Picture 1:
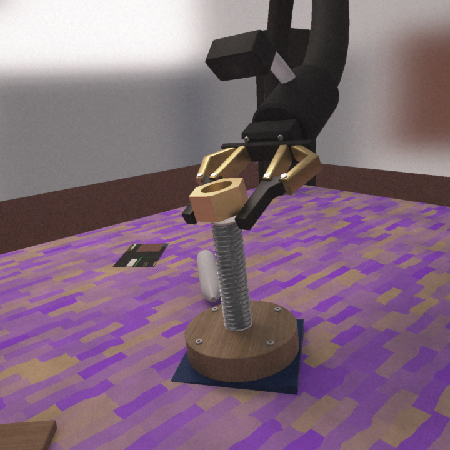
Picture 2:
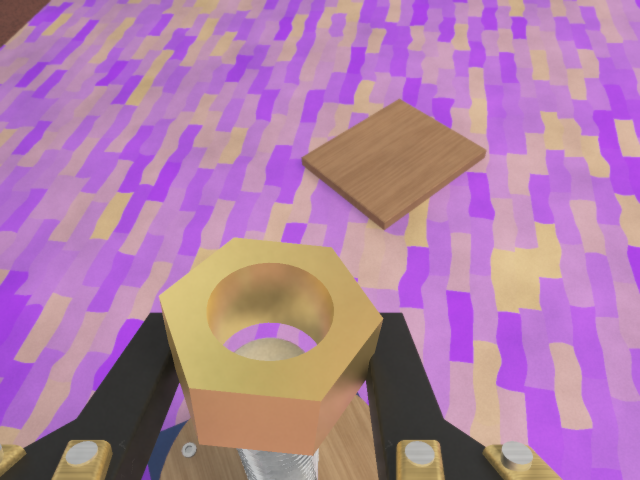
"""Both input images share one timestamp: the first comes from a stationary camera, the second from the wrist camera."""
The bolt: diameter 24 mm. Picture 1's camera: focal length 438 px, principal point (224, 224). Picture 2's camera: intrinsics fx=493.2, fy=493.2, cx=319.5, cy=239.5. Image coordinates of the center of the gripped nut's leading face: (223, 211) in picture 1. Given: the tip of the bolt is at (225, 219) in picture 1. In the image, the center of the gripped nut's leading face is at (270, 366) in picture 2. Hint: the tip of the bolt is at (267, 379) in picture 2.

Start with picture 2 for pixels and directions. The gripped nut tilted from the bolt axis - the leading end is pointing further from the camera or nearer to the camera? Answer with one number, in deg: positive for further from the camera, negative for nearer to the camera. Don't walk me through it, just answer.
-6

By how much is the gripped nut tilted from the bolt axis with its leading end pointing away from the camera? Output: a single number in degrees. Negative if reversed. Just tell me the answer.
-6

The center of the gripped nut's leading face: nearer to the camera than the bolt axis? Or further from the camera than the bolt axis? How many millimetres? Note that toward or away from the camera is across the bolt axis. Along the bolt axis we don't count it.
0.0 mm

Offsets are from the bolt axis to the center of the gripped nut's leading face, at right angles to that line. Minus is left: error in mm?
1.2 mm

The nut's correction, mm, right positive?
-1.2 mm
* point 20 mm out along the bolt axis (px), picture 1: (222, 194)
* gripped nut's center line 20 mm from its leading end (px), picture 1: (216, 187)
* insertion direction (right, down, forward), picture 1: [0.12, 0.95, 0.28]
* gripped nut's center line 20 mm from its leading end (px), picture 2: (271, 308)
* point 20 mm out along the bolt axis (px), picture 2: (258, 336)
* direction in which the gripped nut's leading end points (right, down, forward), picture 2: [-0.08, 0.74, 0.66]
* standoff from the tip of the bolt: 6.1 mm
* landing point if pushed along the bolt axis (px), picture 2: (272, 378)
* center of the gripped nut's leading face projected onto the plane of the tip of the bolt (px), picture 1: (224, 219)

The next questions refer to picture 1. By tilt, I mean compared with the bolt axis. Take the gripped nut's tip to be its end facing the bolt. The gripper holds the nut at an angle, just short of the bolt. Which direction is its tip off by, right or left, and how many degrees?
Right, 8 degrees

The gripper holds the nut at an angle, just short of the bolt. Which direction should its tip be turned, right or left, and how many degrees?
Left, 8 degrees
